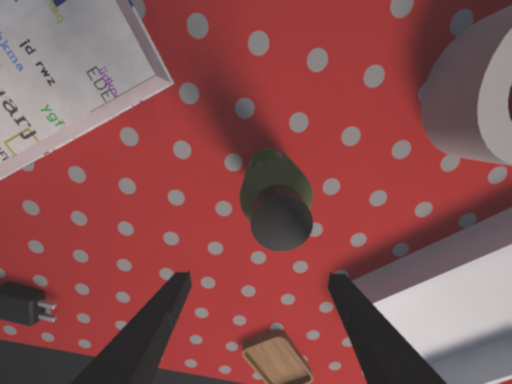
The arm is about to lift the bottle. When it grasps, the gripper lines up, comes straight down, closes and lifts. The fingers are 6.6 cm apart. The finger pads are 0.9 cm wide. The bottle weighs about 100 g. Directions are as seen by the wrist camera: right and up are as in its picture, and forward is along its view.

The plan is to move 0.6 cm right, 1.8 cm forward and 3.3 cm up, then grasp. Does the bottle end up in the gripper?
Yes.

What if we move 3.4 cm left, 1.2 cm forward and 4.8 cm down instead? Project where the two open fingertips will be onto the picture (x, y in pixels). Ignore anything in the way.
[135, 357] and [257, 359]

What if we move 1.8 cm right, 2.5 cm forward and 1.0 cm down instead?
[233, 277] and [342, 279]

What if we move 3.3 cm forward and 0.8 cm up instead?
[207, 244] and [309, 245]

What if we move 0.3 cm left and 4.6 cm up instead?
[183, 184] and [321, 184]
